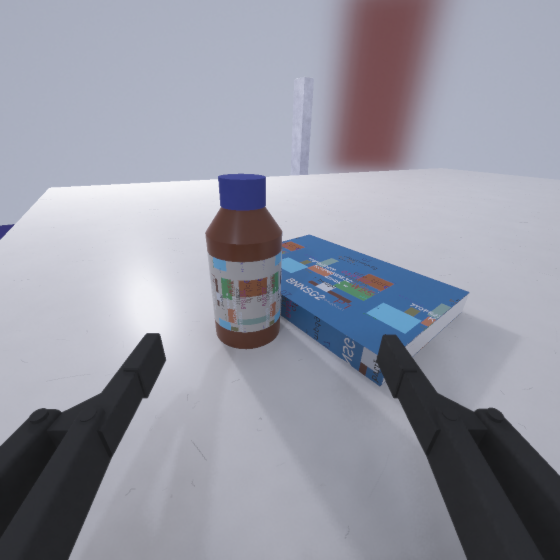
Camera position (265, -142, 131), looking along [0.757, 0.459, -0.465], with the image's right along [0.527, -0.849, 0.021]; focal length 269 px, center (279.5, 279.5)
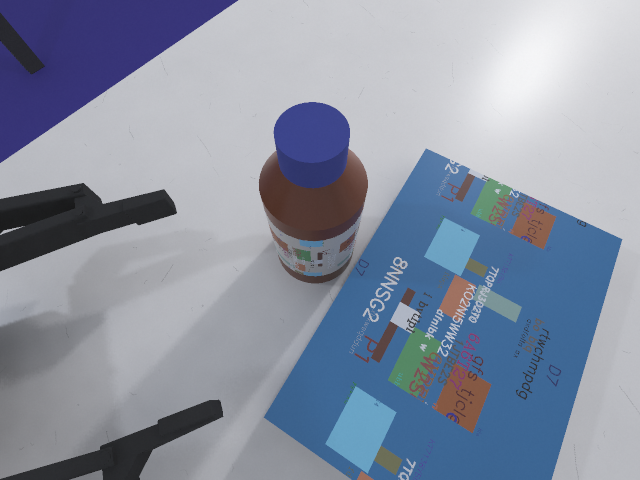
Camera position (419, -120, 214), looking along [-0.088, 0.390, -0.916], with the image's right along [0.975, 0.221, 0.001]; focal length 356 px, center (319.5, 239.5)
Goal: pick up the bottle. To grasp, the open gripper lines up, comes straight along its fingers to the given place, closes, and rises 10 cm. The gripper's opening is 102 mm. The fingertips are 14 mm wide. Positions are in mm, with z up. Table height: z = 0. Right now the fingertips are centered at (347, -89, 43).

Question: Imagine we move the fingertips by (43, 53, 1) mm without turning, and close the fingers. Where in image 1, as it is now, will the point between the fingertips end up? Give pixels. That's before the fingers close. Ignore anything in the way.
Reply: (242, 281)

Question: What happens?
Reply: It's held firmly, and lifts cleanly.
